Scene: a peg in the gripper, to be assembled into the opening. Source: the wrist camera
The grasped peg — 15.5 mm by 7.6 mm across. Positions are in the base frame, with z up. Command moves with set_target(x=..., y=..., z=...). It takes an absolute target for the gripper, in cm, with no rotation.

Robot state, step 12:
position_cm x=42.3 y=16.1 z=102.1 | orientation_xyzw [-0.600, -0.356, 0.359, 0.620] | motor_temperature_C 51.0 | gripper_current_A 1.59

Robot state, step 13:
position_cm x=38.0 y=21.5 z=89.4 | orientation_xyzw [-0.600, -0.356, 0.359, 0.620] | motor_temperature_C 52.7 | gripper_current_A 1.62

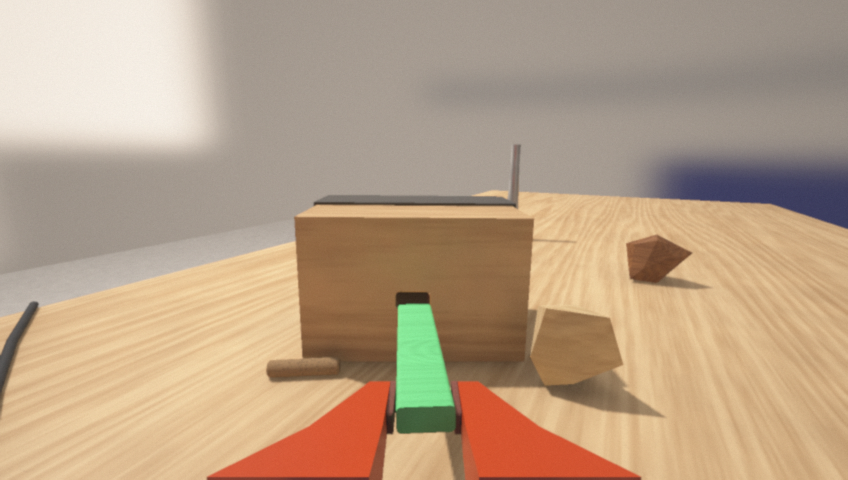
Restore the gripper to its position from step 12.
set_target(x=42.3, y=16.1, z=102.1)

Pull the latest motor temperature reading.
52.7 C
